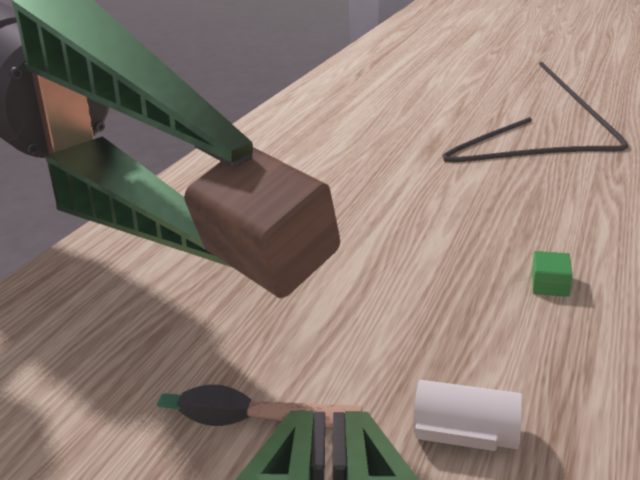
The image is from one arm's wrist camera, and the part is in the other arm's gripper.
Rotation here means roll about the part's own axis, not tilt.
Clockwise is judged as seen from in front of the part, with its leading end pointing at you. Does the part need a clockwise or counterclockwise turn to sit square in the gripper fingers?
clockwise
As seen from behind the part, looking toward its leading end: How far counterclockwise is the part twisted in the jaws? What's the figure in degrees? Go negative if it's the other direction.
-16
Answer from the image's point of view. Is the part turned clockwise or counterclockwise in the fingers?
counterclockwise
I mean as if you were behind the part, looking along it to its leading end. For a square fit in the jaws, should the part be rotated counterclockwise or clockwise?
counterclockwise
